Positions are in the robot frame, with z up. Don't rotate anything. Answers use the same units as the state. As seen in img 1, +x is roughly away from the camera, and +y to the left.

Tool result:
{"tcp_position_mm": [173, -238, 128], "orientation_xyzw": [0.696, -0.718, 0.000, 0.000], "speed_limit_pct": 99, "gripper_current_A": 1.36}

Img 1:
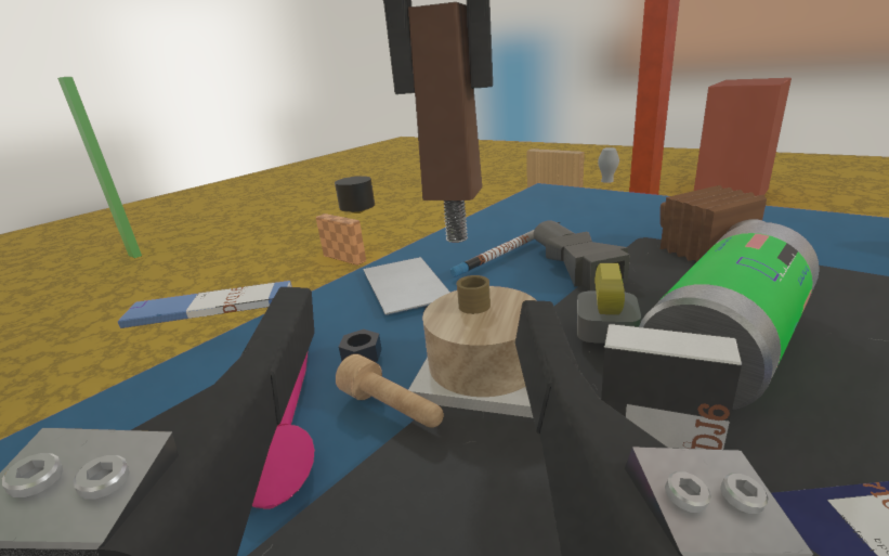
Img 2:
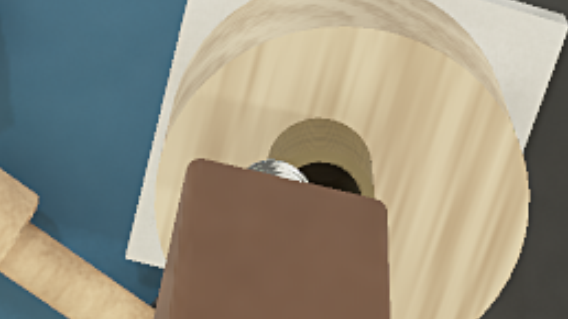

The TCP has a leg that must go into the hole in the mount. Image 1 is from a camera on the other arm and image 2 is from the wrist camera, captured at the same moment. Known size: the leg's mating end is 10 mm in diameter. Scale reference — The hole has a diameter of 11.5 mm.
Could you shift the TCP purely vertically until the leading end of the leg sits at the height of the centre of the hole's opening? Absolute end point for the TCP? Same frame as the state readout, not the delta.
[173, -238, 110]

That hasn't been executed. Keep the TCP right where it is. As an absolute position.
[173, -238, 128]
